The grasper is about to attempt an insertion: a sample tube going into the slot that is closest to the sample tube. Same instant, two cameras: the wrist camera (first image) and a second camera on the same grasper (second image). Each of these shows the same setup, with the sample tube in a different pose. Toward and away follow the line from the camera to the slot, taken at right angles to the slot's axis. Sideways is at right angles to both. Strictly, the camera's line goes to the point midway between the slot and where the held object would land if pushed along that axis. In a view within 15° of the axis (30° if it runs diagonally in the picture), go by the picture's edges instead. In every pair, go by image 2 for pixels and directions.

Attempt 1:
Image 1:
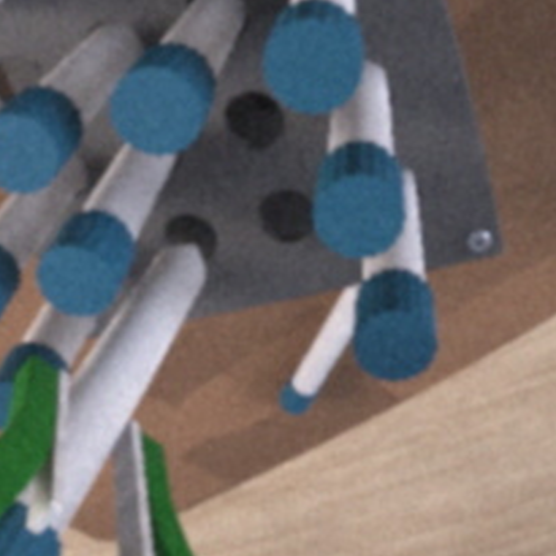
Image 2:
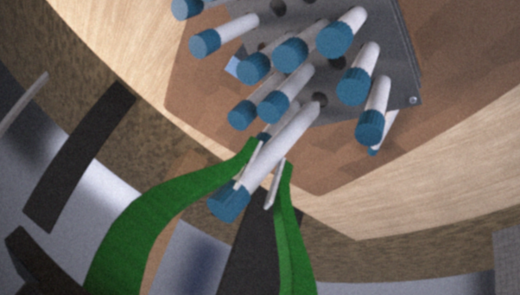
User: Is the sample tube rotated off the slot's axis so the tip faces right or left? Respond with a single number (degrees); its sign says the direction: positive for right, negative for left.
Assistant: +5
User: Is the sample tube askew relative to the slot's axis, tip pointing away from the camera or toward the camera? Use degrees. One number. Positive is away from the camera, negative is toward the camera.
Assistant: +1
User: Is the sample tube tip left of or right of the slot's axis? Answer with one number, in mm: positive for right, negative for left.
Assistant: +0.2
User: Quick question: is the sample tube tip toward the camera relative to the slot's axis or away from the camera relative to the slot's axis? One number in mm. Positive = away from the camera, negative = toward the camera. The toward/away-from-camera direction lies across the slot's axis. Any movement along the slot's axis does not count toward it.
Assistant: -4.8
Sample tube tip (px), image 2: (317, 103)
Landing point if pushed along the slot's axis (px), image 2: (322, 95)
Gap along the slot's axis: 11.5 mm

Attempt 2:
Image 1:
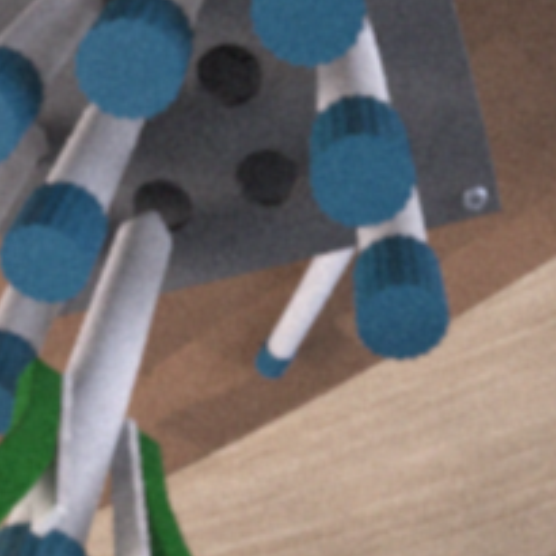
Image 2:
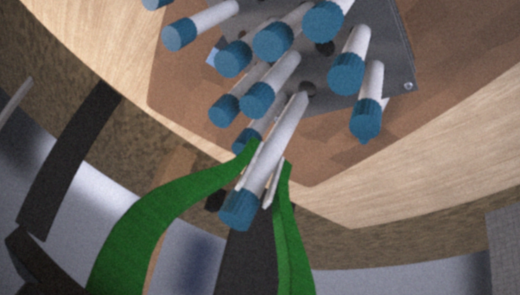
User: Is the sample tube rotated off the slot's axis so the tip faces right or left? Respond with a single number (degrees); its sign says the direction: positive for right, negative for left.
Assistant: 0
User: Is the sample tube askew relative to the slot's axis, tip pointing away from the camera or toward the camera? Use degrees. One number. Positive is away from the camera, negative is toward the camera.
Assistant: 0
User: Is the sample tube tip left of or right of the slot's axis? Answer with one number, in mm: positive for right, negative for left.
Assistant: -0.5
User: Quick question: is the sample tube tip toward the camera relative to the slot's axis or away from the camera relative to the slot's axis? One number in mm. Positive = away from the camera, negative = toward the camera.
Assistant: +3.2
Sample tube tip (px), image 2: (304, 92)
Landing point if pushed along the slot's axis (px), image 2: (304, 92)
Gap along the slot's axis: 0.2 mm

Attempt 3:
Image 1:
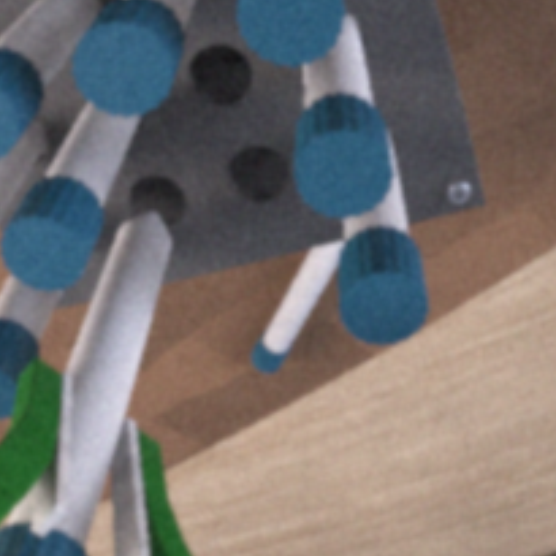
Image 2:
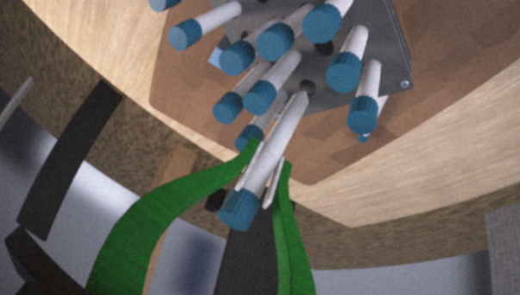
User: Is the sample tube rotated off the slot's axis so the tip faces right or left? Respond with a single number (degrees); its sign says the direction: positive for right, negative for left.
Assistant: 0
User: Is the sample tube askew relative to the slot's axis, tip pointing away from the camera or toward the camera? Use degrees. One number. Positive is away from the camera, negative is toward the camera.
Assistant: 0
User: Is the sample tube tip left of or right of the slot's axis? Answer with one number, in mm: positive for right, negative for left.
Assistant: 0.0
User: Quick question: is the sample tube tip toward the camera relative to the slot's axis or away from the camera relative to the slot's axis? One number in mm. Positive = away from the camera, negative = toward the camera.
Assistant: 0.0
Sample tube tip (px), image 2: (304, 92)
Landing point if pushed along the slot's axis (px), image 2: (307, 87)
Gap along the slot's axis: 6.5 mm

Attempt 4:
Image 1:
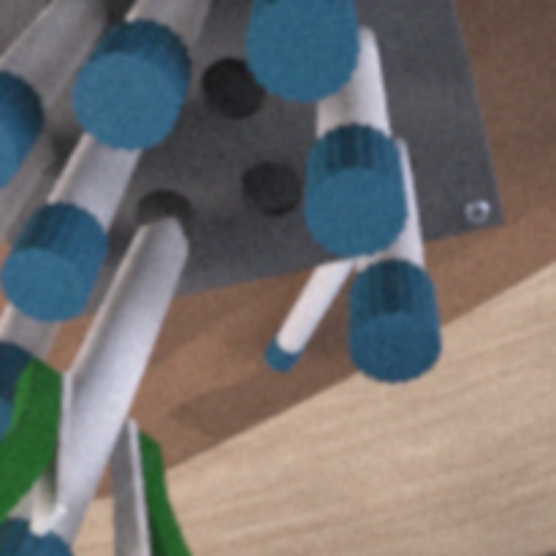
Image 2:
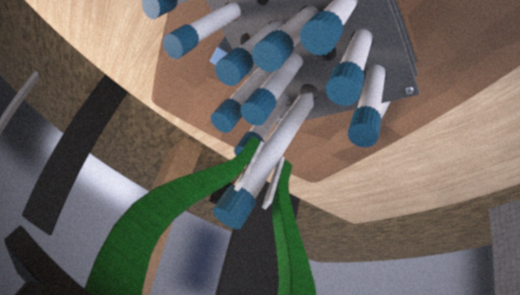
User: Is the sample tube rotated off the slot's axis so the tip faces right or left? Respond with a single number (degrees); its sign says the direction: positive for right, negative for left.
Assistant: +3
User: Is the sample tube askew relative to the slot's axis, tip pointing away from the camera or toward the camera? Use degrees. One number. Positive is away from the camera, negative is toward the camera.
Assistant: +1
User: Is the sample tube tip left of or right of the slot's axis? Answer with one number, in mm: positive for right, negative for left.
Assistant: +1.5
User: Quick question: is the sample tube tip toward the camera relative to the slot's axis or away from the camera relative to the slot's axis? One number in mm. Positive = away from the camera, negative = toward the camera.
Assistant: +0.1
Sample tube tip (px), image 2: (310, 94)
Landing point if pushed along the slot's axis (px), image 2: (311, 93)
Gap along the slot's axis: 1.1 mm

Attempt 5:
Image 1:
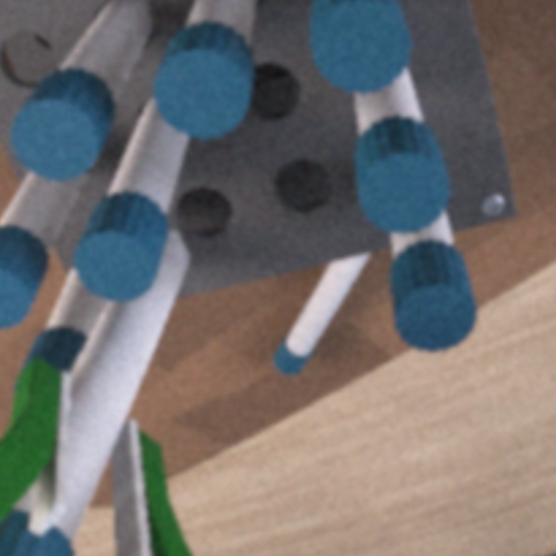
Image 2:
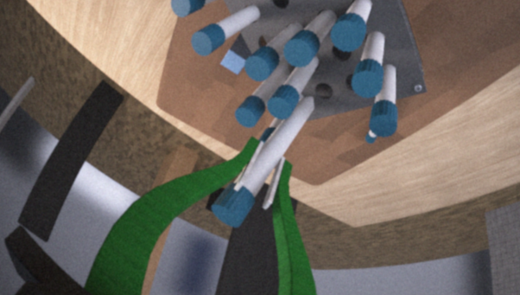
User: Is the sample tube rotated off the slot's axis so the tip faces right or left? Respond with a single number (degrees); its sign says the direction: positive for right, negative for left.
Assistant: +5
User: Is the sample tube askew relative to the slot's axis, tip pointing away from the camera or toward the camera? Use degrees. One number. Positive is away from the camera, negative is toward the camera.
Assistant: +1
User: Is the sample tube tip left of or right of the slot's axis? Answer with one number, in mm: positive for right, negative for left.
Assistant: -5.8
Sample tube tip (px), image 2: (311, 98)
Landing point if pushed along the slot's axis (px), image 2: (316, 88)
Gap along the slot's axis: 13.4 mm

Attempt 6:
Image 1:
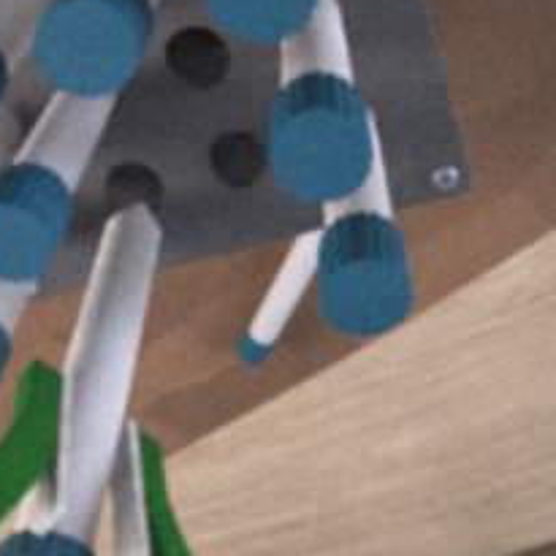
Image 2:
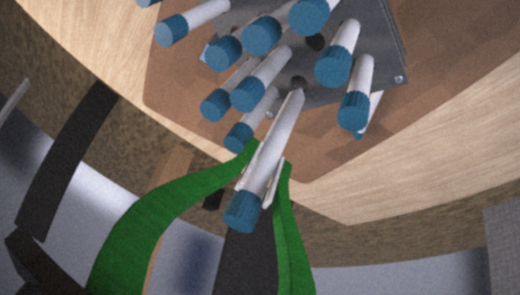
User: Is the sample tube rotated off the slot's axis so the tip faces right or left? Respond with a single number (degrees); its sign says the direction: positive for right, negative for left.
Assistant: -2
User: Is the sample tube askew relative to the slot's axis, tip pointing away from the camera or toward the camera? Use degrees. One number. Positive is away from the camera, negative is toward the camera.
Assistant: 0
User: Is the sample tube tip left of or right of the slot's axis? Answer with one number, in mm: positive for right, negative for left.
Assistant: +3.0
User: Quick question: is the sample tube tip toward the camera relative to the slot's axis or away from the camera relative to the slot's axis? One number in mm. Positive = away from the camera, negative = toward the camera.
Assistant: +1.9
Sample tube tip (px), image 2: (300, 89)
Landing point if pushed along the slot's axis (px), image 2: (301, 88)
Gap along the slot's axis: 2.0 mm
